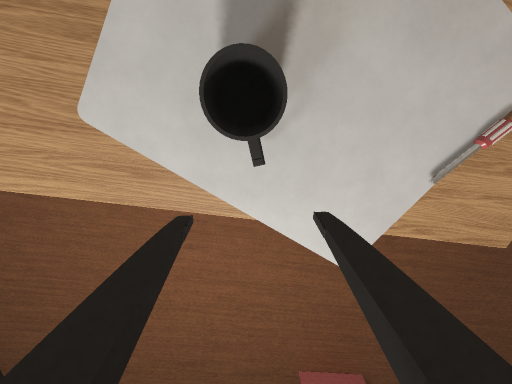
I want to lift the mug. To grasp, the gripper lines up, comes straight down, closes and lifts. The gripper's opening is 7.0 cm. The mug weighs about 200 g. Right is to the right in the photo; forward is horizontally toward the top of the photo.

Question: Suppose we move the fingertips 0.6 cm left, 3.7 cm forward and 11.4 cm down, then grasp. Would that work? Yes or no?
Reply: Yes

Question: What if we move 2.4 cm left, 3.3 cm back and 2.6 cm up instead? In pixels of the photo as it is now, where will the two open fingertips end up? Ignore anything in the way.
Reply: (141, 299) and (275, 295)

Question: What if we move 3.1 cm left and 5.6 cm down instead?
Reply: (172, 185) and (257, 182)

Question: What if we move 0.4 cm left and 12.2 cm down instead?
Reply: (217, 164) and (279, 162)

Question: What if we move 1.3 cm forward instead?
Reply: (190, 197) and (315, 194)
